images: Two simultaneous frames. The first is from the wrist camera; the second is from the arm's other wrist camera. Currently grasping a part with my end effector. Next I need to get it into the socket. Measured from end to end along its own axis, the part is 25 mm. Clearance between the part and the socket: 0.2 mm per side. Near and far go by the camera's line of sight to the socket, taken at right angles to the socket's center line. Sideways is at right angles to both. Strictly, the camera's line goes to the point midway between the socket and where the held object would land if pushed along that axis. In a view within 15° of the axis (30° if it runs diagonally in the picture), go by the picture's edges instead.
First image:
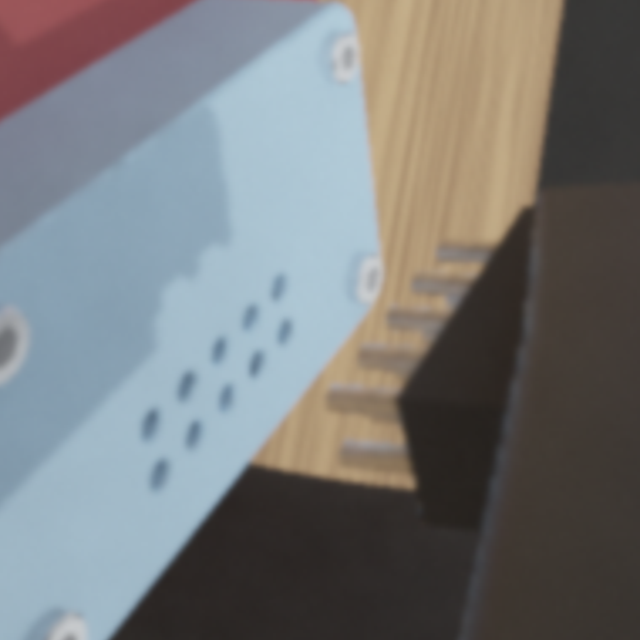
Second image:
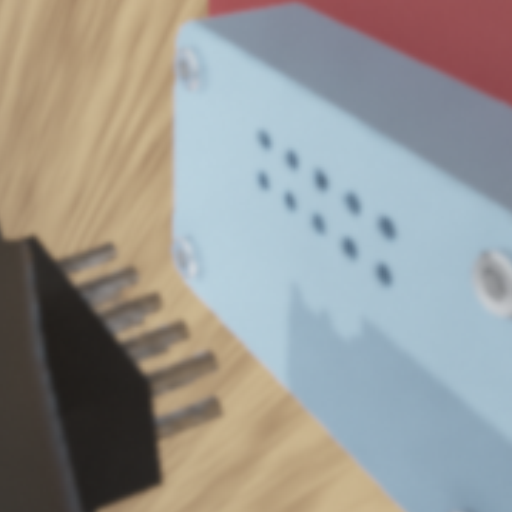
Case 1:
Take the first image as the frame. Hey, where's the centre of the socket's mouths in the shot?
(224, 374)

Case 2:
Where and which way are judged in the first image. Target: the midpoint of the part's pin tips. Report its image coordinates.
(396, 343)

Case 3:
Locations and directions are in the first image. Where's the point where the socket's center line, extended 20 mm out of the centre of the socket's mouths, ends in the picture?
(421, 409)

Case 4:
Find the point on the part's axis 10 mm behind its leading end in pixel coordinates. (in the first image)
(504, 350)

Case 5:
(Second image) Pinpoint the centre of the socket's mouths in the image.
(318, 203)

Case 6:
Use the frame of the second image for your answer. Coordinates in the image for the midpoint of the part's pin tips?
(161, 321)

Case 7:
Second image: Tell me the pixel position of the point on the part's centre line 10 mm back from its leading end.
(70, 355)

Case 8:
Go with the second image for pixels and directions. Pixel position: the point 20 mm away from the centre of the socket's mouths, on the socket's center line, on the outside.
(146, 244)

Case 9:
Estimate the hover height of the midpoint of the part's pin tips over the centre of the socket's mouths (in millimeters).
19.3

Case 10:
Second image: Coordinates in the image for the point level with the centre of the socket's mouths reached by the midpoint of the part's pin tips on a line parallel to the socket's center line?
(325, 278)

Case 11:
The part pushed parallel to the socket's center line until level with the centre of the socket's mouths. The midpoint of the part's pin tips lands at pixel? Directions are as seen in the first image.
(201, 312)

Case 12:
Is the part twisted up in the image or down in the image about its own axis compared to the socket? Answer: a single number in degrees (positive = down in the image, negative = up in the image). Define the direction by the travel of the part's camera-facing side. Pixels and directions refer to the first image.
1

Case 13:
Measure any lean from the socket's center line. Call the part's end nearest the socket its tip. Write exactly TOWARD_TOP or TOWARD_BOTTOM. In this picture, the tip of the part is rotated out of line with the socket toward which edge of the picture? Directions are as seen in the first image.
TOWARD_BOTTOM

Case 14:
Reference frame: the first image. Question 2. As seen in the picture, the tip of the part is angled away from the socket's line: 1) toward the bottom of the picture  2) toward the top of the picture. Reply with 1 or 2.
1

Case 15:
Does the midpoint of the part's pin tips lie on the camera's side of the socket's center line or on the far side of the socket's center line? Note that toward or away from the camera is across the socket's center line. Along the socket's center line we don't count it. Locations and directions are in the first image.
camera's side

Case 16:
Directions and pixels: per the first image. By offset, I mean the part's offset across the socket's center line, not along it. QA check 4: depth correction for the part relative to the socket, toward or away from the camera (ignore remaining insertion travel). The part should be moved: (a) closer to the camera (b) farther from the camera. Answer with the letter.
b

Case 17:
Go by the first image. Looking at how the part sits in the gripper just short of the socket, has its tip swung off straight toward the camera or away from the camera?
Its tip has swung 4° away from the camera.
